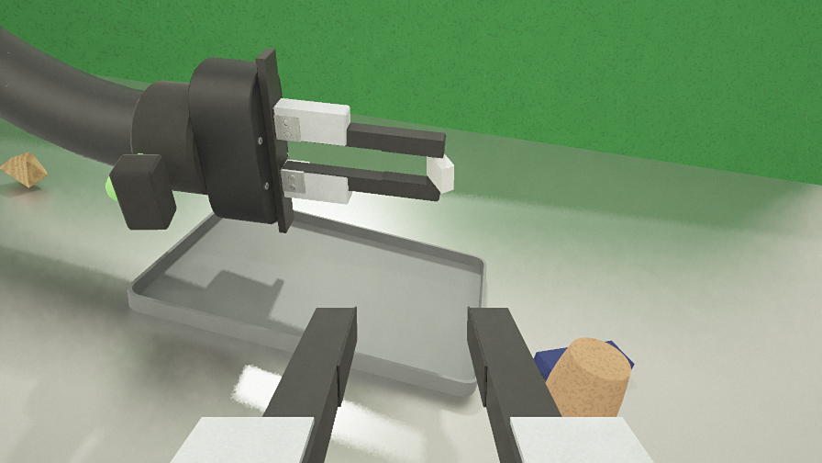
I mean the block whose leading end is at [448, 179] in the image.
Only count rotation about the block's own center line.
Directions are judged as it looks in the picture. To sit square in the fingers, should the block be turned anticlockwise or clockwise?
Clockwise
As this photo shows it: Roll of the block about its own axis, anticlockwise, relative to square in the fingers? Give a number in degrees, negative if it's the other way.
+8
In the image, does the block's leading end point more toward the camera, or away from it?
Toward
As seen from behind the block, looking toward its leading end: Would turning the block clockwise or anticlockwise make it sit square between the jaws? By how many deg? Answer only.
Anticlockwise, 8°
